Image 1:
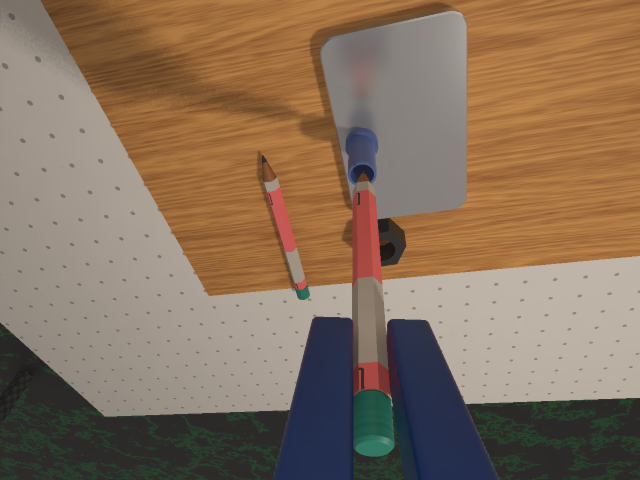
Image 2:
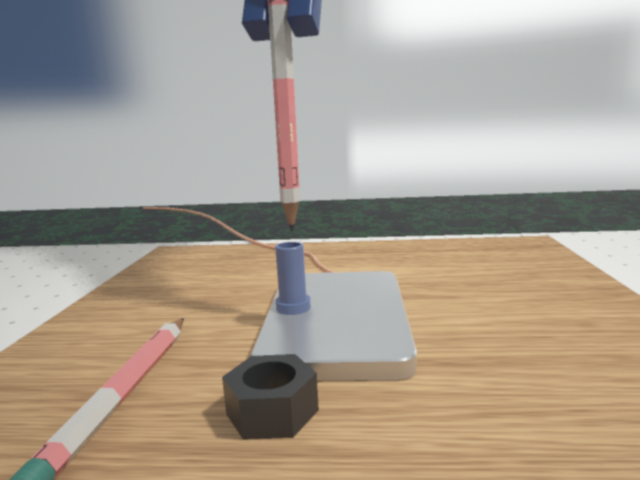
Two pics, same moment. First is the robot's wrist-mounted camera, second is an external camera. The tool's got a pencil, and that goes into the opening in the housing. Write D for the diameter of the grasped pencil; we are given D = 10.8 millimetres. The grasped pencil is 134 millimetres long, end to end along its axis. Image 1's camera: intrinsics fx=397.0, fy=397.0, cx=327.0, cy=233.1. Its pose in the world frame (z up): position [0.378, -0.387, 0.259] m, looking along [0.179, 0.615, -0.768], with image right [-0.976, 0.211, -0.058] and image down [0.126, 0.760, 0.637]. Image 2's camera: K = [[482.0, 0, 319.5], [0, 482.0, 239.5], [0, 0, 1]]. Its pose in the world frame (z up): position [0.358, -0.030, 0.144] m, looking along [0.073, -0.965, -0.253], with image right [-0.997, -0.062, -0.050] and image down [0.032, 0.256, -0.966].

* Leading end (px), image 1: (363, 172)
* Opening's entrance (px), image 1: (362, 174)
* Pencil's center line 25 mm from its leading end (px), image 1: (364, 200)
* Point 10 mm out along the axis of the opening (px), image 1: (362, 185)
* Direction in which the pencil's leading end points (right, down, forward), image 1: [0.05, -0.63, 0.77]
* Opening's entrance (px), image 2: (289, 244)
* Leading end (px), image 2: (291, 231)
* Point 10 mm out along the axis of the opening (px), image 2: (288, 226)
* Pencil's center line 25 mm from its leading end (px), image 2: (289, 185)
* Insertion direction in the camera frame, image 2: [0.05, 0.97, 0.25]
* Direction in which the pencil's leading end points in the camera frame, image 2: [0.04, 0.97, 0.25]
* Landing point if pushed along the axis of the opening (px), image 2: (292, 242)
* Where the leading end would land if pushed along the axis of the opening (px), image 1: (363, 165)
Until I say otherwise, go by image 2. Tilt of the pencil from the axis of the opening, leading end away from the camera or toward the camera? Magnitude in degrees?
0°
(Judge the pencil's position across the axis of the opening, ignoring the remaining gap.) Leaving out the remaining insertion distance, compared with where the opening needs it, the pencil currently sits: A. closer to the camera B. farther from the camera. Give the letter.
B
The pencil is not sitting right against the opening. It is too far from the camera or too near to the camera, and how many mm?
Too far from the camera, by 5.0 mm.
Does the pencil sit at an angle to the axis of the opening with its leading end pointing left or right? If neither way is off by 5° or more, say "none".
none
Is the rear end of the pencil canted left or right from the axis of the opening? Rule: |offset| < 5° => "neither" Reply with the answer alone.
neither
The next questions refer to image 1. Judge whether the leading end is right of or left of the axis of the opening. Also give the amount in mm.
0.5 mm right
